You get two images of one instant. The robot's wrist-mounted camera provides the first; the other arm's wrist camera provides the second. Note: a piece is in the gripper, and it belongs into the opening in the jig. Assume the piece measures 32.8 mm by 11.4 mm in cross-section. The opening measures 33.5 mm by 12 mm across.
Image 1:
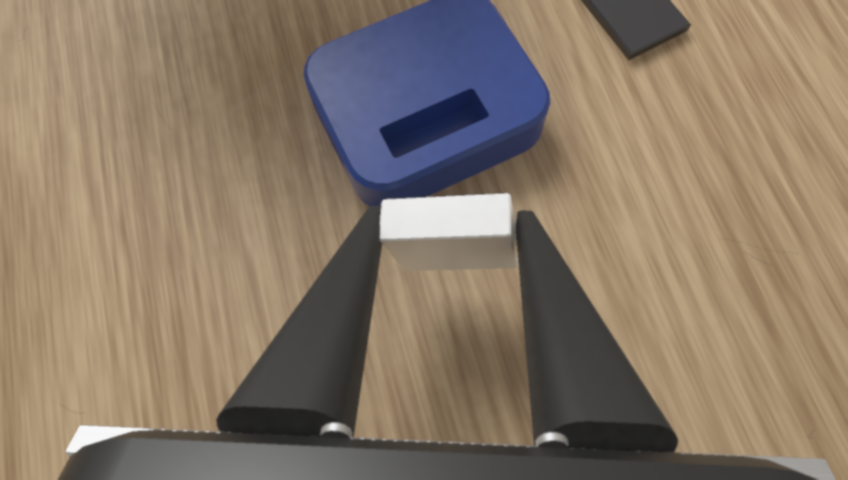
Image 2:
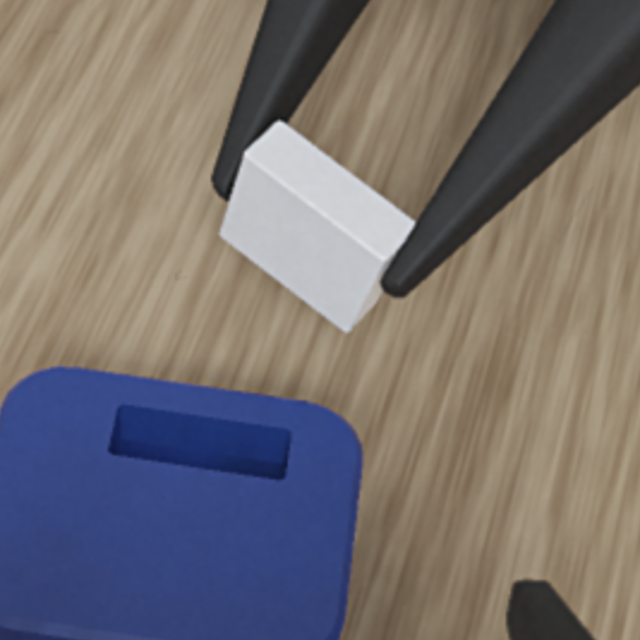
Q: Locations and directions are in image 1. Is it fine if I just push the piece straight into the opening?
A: No. Tilt the piece's top 11 degrees to the right, pivoting on its lower end. Twist it 28 degrees anticlockwise, as seen from its top. Shift the piece 8 mm to the left and 44 mm further from the camera. Then slide it straight in.
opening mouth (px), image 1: [434, 122]
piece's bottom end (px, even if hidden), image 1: [459, 251]
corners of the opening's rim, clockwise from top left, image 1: [377, 128], [472, 87], [490, 116], [394, 159]
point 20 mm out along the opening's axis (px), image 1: [433, 85]
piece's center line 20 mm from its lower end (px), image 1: [446, 223]
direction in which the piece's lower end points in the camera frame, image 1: [0.21, 0.37, 0.91]
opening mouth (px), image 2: [200, 441]
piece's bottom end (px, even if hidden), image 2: [298, 267]
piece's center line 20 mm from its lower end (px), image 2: [325, 202]
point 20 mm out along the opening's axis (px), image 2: [206, 372]
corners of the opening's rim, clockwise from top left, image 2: [118, 403], [292, 429], [284, 481], [106, 454]
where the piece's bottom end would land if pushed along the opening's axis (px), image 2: [295, 282]
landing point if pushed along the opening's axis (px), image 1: [459, 255]
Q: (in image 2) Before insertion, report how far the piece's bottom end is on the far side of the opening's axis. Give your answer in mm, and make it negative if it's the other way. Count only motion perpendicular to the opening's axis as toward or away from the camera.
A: 42
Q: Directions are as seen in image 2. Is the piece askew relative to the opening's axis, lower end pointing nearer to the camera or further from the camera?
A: further
